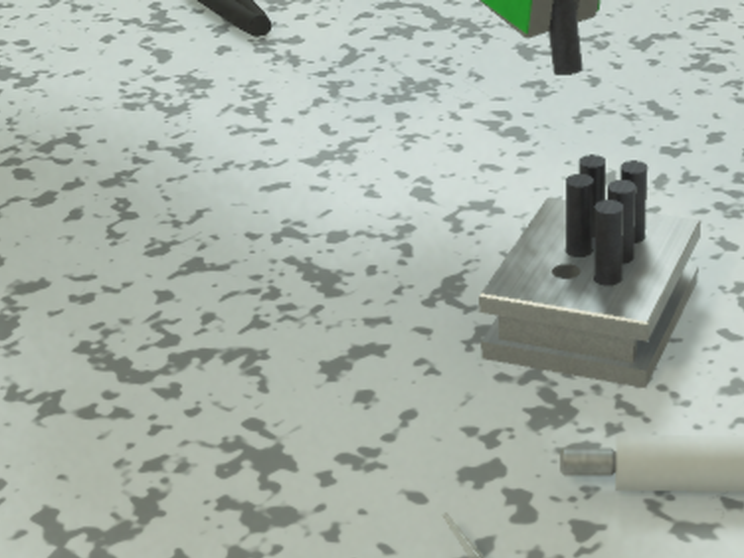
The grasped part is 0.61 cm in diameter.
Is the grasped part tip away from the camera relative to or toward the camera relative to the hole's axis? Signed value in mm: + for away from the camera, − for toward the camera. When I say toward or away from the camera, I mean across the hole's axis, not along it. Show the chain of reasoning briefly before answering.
Leading end at [568, 71], hole at [566, 271]
Gap along the axis ≈ 44.3 mm
Pushed straight in, it lands at [568, 260]
Its miss has a component of 11.3 px away from the camera
Scale that way ≈ 2.32 px/mm
Offset = 11.3 / 2.32 = 4.9 mm
Final answer: 4.9
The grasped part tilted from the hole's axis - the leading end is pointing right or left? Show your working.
Leading end at [568, 71]
10 mm back along its center line: [562, 22]
If it were straight, that would be at [568, 24]
The difference has a component of 5.8 px left
At about 4.98 px/mm, that's 5.8 / 4.98 = 1.2 mm
Its top leans asin(1.2 / 10) = 7° that way, so its leading end points right
Final answer: Right
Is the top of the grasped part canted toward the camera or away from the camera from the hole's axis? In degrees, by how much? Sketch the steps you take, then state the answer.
Leading end at [568, 71]
10 mm back along its center line: [562, 22]
If it were straight, that would be at [568, 24]
The difference has a component of 3.2 px away from the camera
At about 1.92 px/mm, that's 3.2 / 1.92 = 1.7 mm
Its top leans asin(1.7 / 10) = 10° that way, so its leading end points toward the camera
Final answer: Away, 10°
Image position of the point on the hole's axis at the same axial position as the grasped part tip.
[565, 81]
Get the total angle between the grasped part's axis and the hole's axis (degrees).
12°
